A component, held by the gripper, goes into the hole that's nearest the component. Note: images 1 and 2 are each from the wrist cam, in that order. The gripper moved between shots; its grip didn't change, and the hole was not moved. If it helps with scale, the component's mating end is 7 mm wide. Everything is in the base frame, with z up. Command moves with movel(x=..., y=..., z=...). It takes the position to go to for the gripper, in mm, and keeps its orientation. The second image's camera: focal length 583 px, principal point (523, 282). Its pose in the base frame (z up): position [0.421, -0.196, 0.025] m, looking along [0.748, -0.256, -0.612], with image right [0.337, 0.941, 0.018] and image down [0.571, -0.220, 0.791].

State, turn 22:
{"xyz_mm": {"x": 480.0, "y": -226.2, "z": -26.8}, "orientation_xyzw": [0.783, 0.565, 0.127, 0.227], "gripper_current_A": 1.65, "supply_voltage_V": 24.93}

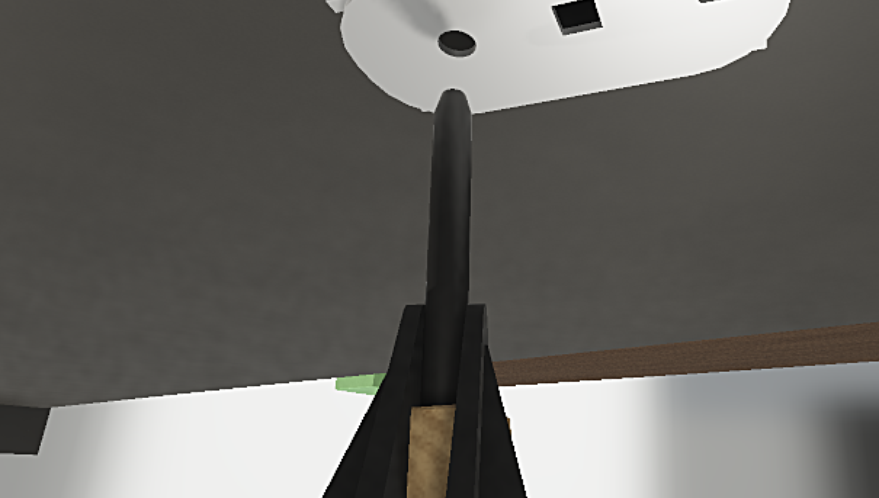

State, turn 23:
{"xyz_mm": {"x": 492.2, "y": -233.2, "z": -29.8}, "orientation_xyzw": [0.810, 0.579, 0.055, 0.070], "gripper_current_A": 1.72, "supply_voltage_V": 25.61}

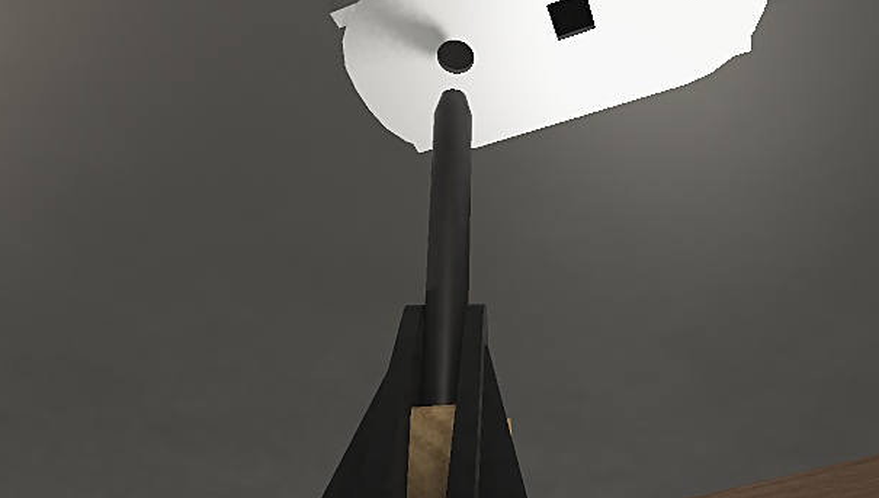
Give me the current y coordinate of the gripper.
-233.2 mm
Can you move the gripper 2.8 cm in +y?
movel(x=492.2, y=-205.2, z=-29.8)
